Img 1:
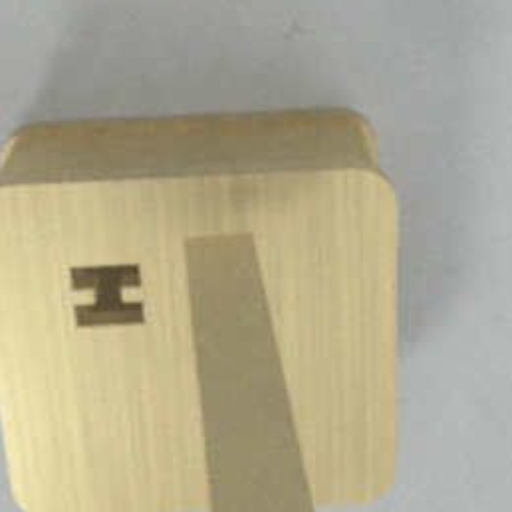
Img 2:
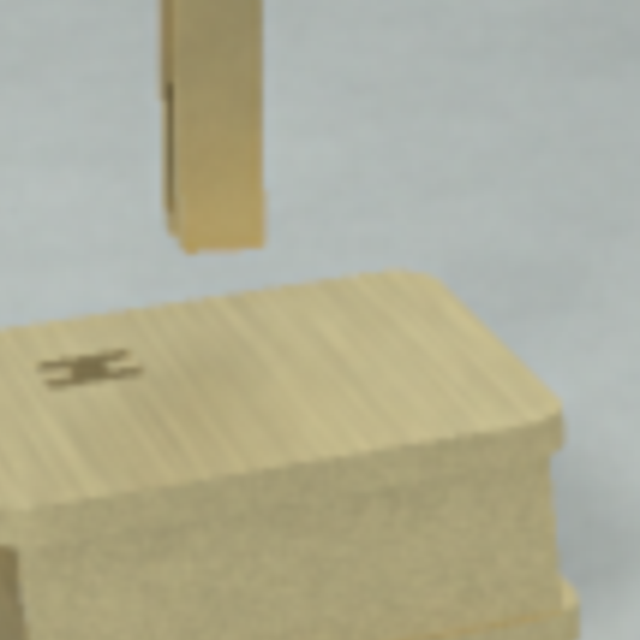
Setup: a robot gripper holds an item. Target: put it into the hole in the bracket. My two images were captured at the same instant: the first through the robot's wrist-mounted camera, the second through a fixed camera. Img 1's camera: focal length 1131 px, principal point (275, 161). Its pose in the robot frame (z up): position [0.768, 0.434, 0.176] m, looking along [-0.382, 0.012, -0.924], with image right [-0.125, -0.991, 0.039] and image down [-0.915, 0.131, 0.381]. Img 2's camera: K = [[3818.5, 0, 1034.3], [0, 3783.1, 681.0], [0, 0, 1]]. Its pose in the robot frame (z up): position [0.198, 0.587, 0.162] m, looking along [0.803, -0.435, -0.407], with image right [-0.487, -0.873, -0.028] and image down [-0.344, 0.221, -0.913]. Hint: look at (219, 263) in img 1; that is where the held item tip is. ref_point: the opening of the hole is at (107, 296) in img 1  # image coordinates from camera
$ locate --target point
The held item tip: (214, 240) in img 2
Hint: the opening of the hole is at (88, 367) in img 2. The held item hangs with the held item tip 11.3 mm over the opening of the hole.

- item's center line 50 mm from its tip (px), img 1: (252, 463)
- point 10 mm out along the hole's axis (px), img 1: (101, 325)
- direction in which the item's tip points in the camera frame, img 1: [-0.12, -0.42, 0.90]
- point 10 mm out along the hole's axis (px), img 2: (78, 295)
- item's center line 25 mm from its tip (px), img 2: (210, 59)
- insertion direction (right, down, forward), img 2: [0.03, 0.91, 0.41]
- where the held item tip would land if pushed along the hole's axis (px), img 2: (223, 319)
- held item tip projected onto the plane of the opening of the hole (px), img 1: (220, 232)

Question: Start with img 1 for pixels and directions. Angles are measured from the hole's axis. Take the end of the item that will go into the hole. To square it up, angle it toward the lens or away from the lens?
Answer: Away from the lens

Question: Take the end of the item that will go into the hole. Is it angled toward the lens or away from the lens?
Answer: Toward the lens

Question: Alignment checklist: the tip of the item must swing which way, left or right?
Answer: right

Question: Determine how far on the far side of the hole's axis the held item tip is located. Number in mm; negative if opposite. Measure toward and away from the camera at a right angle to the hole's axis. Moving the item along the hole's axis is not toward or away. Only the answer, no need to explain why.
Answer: -14.8

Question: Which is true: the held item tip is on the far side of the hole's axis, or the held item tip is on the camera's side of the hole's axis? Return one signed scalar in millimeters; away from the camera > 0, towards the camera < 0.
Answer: -14.8

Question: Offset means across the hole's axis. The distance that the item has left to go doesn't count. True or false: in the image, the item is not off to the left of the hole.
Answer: True

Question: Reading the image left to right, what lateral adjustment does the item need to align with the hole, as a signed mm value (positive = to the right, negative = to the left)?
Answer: -18.2 mm

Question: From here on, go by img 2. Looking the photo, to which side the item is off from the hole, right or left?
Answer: Right

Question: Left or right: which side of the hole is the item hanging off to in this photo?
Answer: right

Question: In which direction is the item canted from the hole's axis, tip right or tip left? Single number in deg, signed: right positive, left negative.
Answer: -5.2

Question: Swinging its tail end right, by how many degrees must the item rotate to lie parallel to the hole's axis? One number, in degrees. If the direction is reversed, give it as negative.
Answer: -5.2
